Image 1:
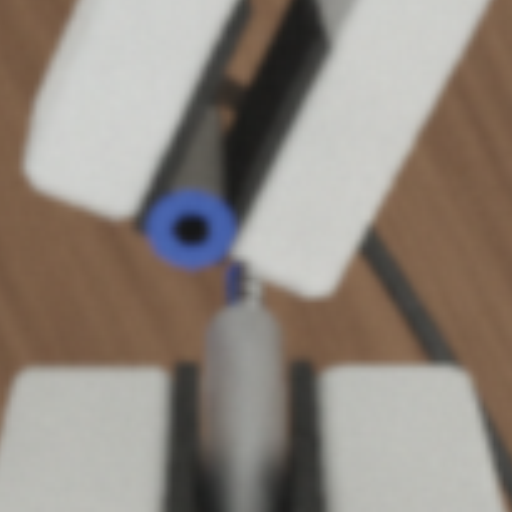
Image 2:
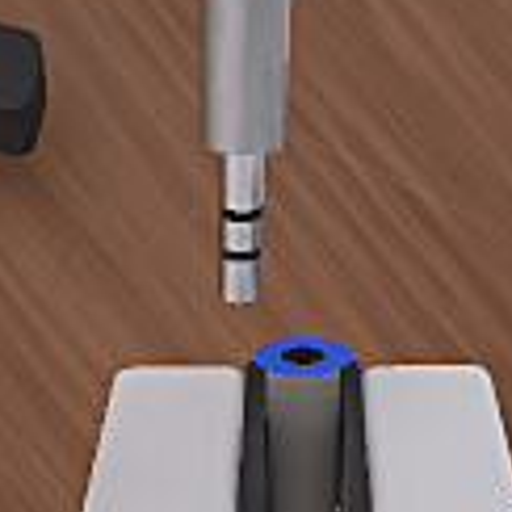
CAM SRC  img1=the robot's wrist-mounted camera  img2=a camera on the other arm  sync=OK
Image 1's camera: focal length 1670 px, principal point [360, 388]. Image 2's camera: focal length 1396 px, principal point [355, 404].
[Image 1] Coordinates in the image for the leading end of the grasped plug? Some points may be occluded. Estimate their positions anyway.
[244, 273]

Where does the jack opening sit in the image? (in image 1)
[191, 229]

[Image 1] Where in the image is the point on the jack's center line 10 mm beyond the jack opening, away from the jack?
[190, 280]

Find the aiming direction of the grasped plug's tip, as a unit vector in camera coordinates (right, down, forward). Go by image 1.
[-0.06, -0.48, 0.88]

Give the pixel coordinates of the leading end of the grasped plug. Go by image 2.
[238, 299]

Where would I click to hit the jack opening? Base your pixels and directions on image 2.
[303, 356]

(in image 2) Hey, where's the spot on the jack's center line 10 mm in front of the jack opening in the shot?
[302, 246]

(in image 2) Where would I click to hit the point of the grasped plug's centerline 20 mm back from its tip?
[244, 66]

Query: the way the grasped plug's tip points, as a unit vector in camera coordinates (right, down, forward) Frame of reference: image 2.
[-0.06, 0.87, 0.50]

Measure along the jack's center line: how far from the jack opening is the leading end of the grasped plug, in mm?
5.5 mm

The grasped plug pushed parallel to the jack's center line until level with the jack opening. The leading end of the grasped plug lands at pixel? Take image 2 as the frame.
[240, 358]

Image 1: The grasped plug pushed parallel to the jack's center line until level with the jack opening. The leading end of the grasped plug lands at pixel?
[243, 245]

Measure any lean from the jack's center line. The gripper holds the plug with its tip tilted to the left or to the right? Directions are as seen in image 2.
The tip is tilted to the left.

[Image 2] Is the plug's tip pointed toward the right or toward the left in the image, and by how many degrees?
Toward the left, 2.8°

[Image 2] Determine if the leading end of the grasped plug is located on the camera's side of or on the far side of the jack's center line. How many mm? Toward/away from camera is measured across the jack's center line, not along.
Camera's side, 0.4 mm

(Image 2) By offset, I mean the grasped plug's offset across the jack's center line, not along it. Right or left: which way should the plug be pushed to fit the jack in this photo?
It should be pushed to the right.
